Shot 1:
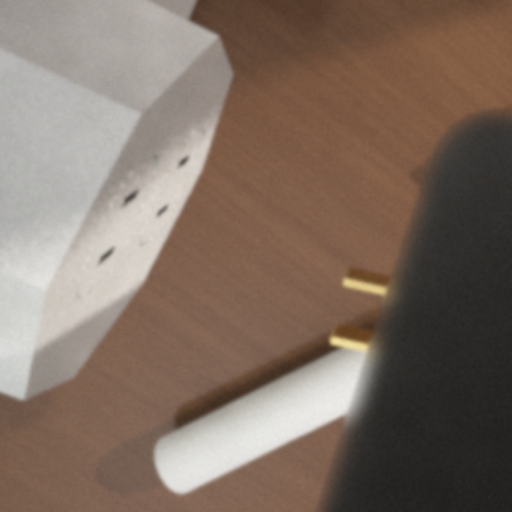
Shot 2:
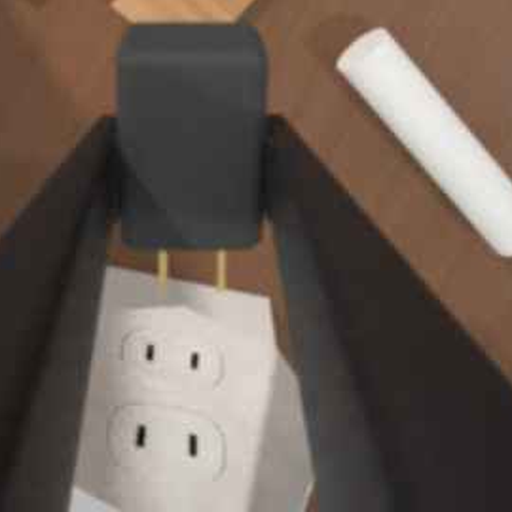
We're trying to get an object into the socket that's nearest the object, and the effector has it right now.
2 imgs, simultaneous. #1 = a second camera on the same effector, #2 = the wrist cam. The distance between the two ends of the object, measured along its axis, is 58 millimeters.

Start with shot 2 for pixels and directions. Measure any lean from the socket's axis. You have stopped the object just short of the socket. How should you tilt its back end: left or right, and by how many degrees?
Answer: Right, 12°
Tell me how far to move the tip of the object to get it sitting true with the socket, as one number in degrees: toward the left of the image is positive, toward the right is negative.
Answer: 12°
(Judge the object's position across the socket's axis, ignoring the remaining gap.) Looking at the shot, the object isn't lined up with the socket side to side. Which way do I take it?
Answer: Right
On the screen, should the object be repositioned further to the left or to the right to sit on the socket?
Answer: It should be repositioned further to the right.
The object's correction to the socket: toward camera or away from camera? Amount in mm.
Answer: Away from camera, 1.7 mm.
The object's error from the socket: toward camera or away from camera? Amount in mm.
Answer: Toward camera, 1.7 mm.
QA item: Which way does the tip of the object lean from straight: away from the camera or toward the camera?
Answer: The tip leans 5° away from the camera.
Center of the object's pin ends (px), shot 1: (338,304)
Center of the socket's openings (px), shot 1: (118,226)
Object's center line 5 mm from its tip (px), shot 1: (363,310)
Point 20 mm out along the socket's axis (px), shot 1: (221,270)
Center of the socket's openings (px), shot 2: (167,440)
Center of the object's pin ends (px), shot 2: (191,285)
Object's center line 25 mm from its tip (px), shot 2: (191,185)
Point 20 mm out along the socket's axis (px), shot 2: (185,370)
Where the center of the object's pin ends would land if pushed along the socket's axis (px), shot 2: (151,441)
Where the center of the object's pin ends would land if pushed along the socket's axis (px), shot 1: (123,211)
